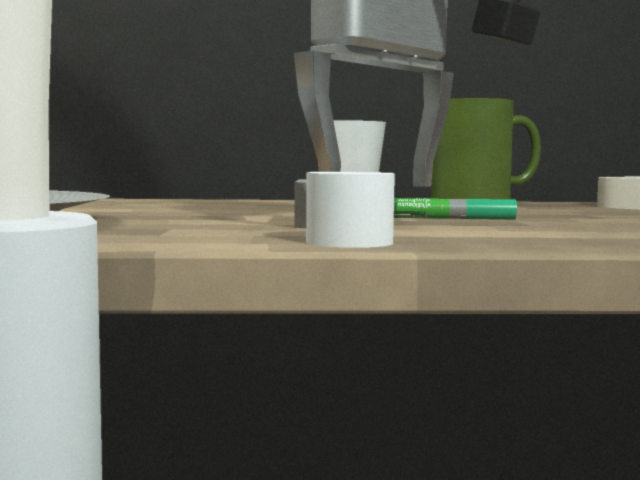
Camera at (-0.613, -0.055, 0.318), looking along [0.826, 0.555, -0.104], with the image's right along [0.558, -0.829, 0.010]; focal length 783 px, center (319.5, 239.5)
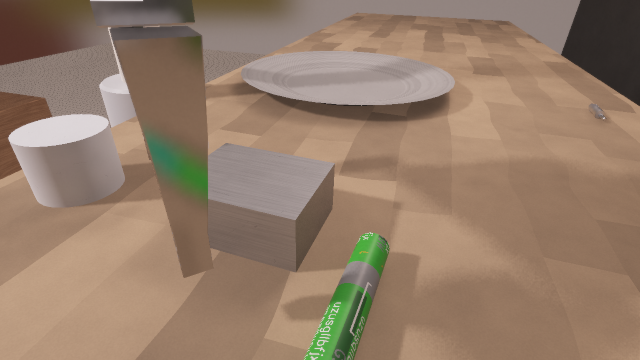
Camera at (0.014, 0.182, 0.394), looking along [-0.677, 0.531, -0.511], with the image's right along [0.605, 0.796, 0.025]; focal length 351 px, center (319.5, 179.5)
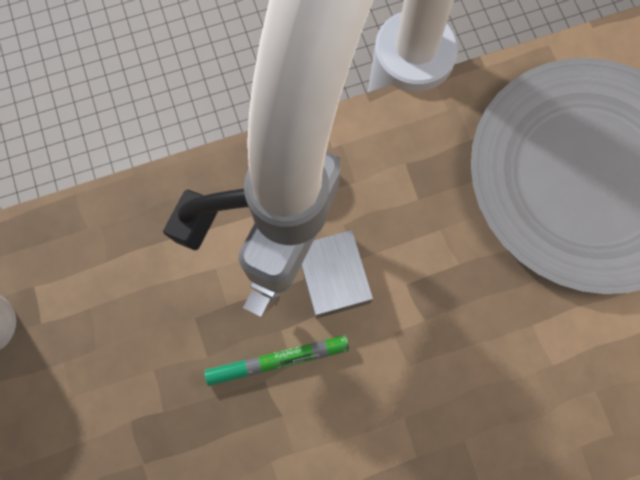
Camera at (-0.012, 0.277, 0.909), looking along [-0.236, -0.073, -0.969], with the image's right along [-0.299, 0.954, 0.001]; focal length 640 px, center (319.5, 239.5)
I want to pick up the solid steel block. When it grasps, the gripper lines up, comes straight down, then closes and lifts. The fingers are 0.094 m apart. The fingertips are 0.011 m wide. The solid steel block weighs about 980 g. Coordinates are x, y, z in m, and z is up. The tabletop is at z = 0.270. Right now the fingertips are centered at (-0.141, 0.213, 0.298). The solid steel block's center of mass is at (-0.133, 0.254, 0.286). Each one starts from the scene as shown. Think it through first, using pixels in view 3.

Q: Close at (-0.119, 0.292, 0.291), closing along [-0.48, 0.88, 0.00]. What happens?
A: Open fingertips: (319, 308) and (414, 289)
Their height above the table: 0.021 m
Way in: a finger hits the solid steel block at (320, 312).
Answer: A finger hits the solid steel block on the way in.

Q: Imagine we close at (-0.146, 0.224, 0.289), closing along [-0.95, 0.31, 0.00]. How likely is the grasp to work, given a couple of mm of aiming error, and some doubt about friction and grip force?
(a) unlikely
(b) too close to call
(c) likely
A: Open fingertips: (280, 291) and (336, 216)
Their height above the table: 0.019 m
Way in: clear.
The fingers overlap it by 0.013 m from their tips.
They meet a corner or a slope.
That's too steep for friction to hold.
Answer: a
